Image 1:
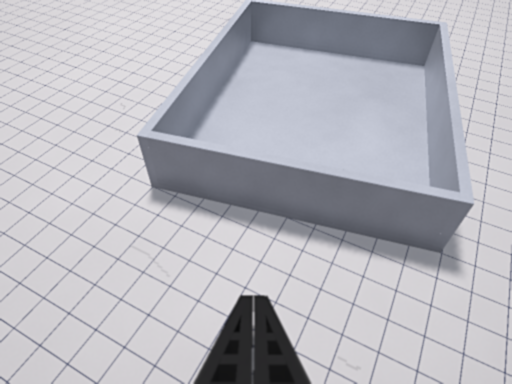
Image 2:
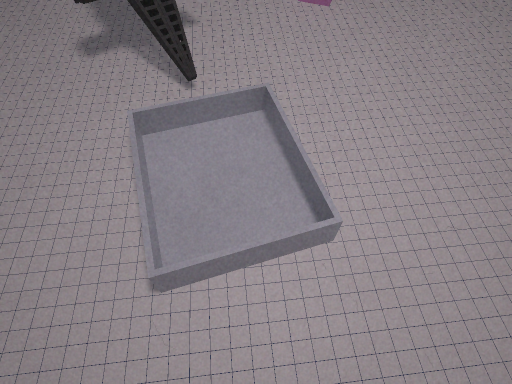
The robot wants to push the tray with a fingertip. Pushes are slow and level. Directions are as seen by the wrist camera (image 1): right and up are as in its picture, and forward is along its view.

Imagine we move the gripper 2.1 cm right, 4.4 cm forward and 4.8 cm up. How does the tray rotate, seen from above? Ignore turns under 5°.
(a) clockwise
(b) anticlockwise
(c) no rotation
c

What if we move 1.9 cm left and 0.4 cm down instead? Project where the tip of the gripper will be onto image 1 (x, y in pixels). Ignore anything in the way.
(190, 320)

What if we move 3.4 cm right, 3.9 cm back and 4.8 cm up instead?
(430, 119)

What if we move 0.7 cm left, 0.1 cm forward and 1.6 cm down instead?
(229, 358)
